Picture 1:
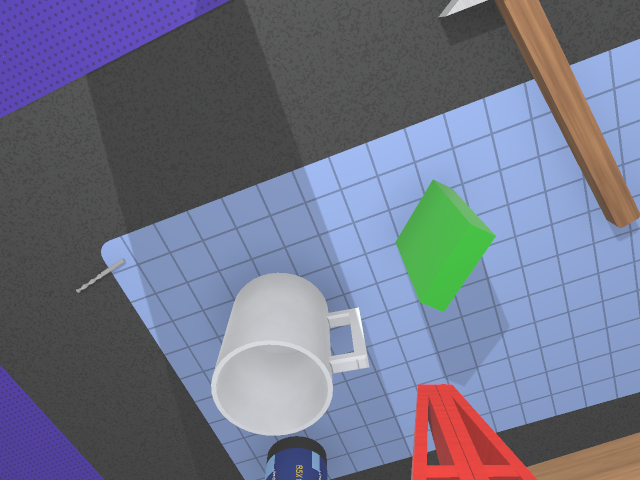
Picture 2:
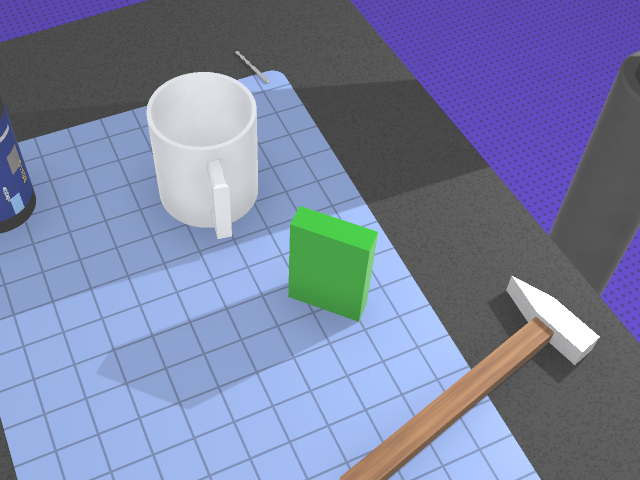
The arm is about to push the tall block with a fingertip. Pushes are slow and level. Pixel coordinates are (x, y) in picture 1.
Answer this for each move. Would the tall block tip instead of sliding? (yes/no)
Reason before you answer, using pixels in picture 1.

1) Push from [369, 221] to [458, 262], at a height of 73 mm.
Center of mass: [437, 239]
The push is 73 mm up, and the edge of the base is 9 mm past the center of mass.
Tipping takes table friction over about 0.1, and most tables have more.
Answer: yes
